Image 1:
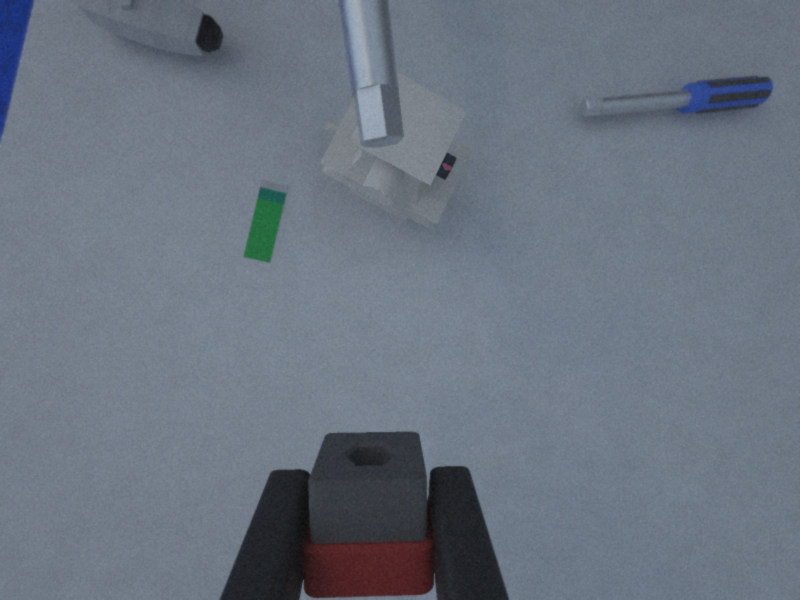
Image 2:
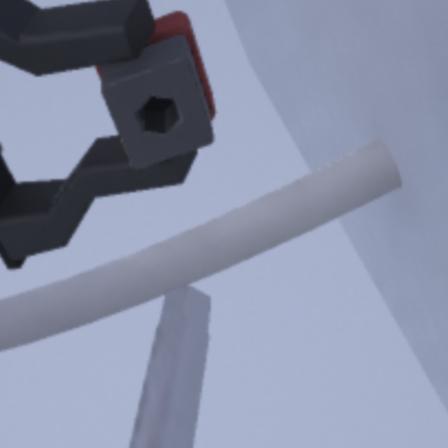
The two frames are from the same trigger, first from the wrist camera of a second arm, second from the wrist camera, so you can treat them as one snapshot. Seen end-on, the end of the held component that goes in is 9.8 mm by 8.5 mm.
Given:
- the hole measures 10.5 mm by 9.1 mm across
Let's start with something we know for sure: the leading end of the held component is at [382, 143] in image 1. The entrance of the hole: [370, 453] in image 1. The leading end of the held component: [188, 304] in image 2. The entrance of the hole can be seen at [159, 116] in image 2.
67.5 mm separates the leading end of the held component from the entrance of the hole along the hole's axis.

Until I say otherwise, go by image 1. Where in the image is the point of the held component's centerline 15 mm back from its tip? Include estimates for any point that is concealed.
[371, 65]
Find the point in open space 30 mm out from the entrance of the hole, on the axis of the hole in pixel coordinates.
[368, 320]
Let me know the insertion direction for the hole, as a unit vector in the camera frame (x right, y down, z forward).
[0.00, 1.00, 0.09]
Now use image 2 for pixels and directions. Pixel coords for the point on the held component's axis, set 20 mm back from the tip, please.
[175, 371]
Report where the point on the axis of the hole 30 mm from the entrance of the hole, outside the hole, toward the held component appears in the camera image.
[164, 184]
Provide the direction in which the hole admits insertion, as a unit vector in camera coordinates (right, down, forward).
[-0.02, -0.73, 0.68]
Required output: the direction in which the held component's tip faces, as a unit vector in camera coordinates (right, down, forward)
[0.16, -0.67, 0.73]
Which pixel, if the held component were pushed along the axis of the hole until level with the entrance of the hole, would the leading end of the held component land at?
[170, 125]
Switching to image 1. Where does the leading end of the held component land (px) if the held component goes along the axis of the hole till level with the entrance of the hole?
[384, 448]
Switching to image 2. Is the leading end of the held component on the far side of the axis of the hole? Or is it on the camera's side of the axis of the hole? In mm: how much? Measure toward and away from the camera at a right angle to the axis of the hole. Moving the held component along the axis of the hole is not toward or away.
2.7 mm to the far side
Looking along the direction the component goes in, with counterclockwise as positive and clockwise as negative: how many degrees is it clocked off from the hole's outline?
-19°
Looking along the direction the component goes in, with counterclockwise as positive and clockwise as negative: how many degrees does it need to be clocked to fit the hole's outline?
19°
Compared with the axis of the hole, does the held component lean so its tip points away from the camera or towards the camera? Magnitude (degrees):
6° away
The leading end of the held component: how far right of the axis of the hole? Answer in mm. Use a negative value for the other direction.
2.6
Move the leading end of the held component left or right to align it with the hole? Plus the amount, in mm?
2.6 mm left
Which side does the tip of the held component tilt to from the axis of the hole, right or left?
Right
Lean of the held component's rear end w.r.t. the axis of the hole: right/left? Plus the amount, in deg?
9° left
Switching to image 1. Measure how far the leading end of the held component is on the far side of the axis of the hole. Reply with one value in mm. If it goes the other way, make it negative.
1.8
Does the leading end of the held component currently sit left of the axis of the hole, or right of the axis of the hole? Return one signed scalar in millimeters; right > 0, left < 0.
3.3
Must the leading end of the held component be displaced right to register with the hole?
No
